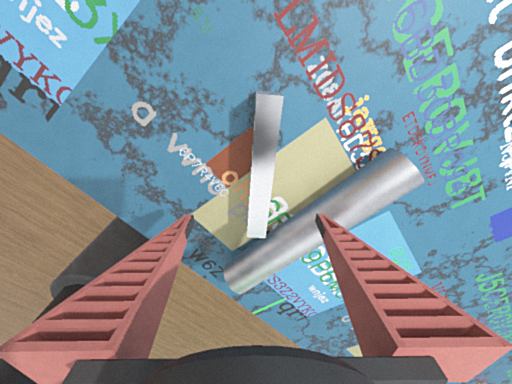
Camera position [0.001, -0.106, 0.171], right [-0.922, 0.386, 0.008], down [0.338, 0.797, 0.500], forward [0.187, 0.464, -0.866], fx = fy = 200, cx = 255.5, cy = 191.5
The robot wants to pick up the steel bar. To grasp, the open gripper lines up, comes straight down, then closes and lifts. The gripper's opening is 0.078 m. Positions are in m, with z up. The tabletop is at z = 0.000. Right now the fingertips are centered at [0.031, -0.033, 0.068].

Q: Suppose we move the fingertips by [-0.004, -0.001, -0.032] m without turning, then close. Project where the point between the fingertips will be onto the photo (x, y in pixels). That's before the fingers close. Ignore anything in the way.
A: [259, 190]

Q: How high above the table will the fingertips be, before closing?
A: 0.036 m

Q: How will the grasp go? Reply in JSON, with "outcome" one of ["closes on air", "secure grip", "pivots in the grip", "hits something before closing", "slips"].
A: {"outcome": "closes on air"}

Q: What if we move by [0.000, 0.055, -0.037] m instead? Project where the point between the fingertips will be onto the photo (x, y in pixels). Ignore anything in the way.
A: [277, 236]

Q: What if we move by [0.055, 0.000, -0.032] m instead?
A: [194, 214]

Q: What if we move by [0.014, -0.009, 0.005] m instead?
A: [227, 218]

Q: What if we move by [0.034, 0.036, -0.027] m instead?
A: [235, 241]
